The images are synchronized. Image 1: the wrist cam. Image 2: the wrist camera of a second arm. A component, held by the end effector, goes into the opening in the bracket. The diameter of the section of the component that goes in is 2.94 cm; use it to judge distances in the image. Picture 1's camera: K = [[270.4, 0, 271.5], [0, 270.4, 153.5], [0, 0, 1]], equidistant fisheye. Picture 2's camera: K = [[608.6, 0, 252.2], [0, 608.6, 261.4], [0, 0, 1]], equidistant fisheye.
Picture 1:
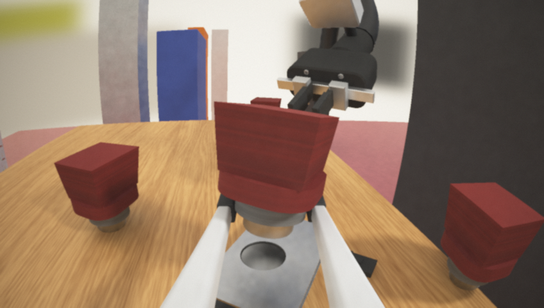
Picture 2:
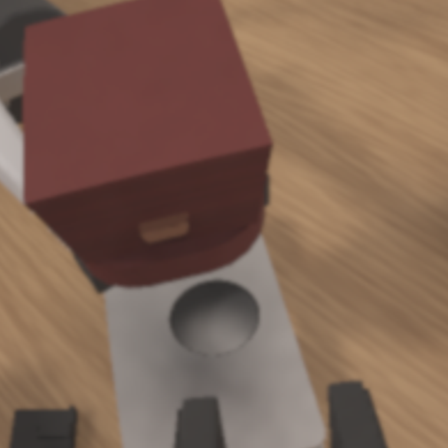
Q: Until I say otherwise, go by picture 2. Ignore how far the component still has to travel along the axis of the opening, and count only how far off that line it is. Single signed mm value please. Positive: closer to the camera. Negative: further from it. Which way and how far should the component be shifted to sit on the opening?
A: 10.3
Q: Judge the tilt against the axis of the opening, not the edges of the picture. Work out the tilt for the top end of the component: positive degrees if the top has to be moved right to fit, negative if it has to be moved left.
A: +2.4°
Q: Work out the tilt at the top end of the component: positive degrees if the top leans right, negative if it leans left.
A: -2.4°
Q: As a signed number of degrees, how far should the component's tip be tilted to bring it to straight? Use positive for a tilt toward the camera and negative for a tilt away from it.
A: +9.4°
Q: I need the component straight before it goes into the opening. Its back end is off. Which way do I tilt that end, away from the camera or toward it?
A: Away from the camera.
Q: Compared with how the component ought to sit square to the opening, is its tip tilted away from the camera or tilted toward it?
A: Away from the camera
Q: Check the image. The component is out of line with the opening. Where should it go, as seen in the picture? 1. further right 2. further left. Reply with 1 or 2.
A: 1
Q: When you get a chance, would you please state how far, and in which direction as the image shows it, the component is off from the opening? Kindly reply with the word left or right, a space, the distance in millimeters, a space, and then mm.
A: left 7.2 mm
